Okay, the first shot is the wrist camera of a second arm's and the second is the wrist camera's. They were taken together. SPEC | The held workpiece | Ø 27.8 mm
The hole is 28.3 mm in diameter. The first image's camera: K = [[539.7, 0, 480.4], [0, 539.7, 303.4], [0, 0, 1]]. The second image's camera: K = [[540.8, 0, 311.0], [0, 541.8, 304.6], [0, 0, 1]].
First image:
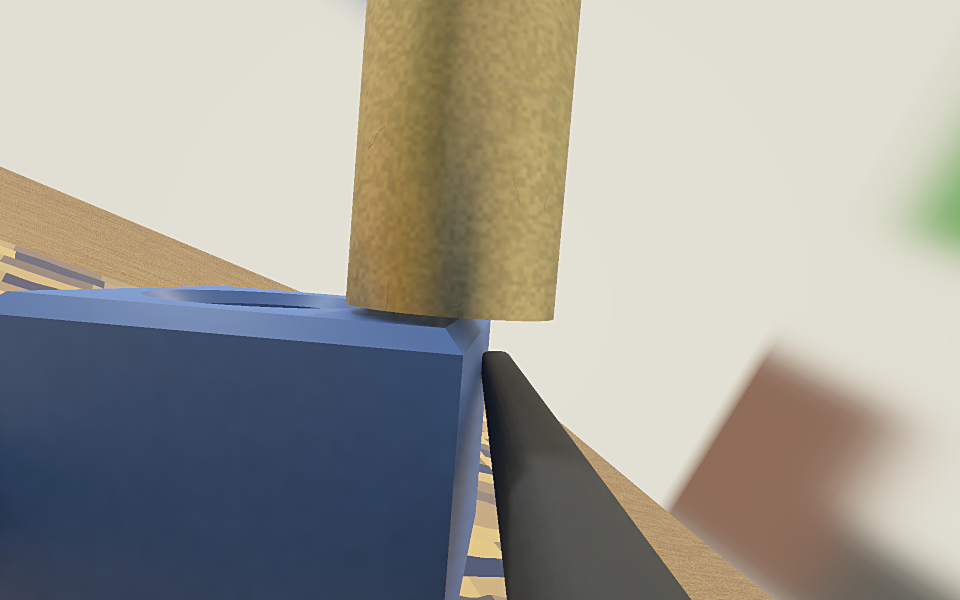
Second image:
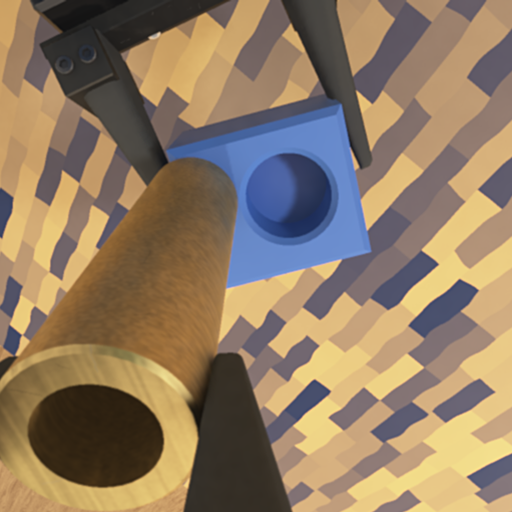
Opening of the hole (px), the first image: [265, 298]
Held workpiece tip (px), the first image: [450, 310]
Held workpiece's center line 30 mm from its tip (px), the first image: [468, 86]
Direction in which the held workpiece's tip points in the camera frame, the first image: [-0.08, 1.00, 0.04]
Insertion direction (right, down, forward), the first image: [-0.08, 1.00, 0.05]
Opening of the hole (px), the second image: [289, 198]
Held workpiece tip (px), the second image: [194, 201]
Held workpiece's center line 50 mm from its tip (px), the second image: [170, 259]
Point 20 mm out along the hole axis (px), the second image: [292, 216]
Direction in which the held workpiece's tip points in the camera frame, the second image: [-0.08, -0.44, 0.89]
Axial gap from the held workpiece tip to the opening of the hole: 1 mm
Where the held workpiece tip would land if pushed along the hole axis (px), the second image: [194, 200]
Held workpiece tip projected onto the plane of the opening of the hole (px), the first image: [450, 317]
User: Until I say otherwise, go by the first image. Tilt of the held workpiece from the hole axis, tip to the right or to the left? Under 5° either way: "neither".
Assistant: neither
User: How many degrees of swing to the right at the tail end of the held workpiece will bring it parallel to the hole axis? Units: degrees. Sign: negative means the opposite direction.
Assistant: 0
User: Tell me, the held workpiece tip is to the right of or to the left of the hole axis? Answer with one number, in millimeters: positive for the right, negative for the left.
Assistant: 26
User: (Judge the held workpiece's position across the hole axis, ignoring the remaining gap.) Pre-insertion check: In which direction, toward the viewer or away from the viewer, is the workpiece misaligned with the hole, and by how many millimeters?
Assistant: Toward the viewer, 16 mm
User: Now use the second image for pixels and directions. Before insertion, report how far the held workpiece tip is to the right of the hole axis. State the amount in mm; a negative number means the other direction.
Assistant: -30
